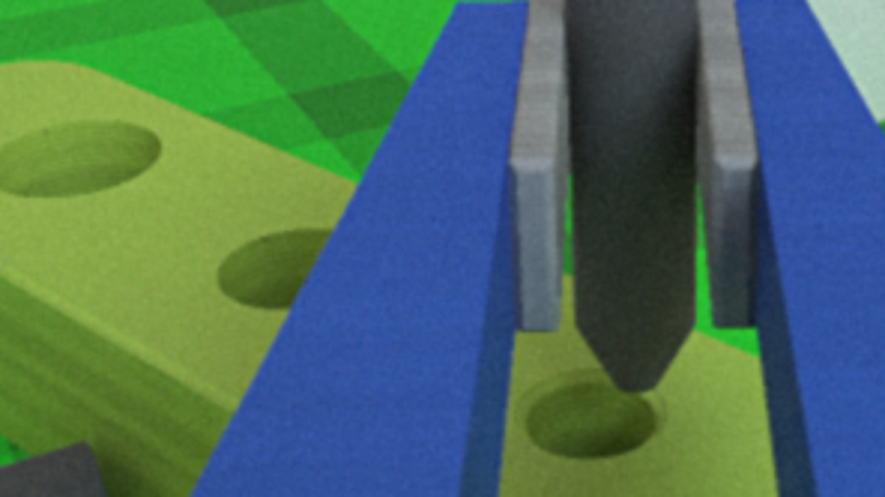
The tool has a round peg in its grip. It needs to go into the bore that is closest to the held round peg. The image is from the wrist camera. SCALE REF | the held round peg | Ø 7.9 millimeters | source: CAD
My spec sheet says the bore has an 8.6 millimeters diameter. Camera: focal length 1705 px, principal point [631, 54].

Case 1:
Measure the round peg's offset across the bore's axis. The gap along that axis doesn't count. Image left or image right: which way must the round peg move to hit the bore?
Image left
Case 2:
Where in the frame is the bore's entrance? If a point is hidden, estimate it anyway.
[591, 412]
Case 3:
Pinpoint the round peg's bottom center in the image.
[636, 380]
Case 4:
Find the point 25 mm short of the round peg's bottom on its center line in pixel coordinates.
[631, 23]
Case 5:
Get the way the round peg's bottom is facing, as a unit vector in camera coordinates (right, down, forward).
[0.01, 0.92, 0.40]
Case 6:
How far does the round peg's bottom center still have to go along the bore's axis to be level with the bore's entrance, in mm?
2.0 mm
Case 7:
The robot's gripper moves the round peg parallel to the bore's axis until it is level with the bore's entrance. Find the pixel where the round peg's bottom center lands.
[636, 406]
